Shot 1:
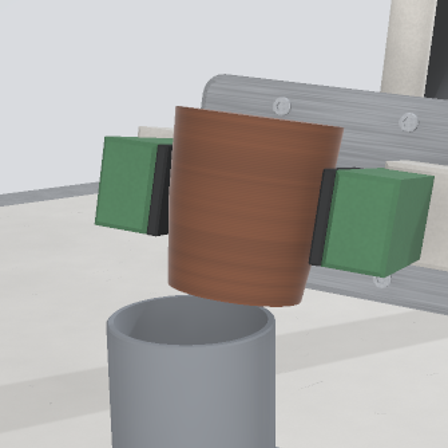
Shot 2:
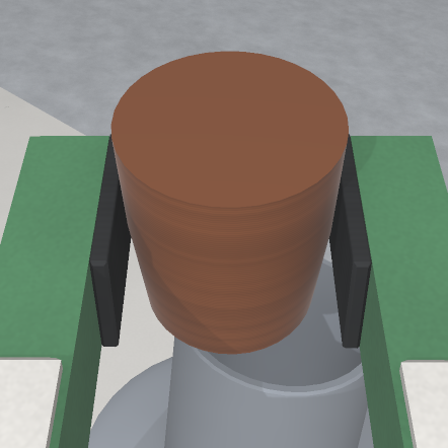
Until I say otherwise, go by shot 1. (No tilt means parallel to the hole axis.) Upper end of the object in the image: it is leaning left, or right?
right
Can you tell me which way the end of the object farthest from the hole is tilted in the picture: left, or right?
Right
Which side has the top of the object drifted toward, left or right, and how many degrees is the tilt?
Right, 8.8°
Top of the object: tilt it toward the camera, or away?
Toward
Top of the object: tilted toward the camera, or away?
Away
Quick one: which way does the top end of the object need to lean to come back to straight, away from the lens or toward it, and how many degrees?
Toward the lens, 6.9°
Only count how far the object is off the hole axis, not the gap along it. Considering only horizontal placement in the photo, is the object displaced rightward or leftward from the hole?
It's displaced rightward.
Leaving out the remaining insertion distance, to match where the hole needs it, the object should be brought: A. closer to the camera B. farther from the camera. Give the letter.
B
